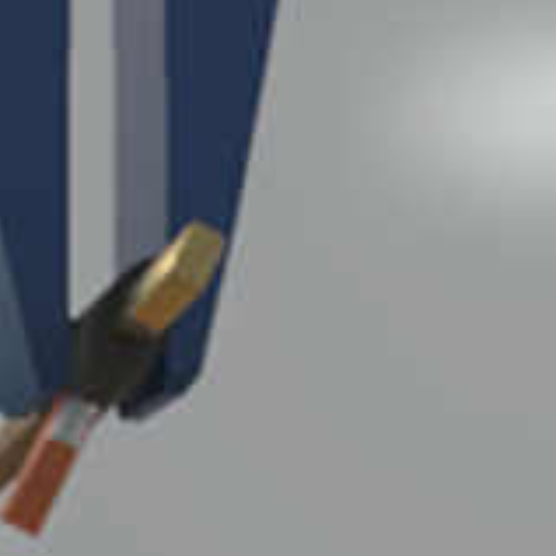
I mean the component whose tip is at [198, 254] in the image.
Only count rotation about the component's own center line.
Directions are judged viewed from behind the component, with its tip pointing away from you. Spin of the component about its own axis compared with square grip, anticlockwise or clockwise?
Anticlockwise
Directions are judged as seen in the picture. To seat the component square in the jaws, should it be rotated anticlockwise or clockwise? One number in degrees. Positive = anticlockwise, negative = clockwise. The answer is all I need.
26.8
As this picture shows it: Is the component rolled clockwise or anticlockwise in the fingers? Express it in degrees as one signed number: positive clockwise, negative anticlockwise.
26.8
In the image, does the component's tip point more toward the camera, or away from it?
Toward
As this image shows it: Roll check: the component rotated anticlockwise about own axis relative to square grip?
No
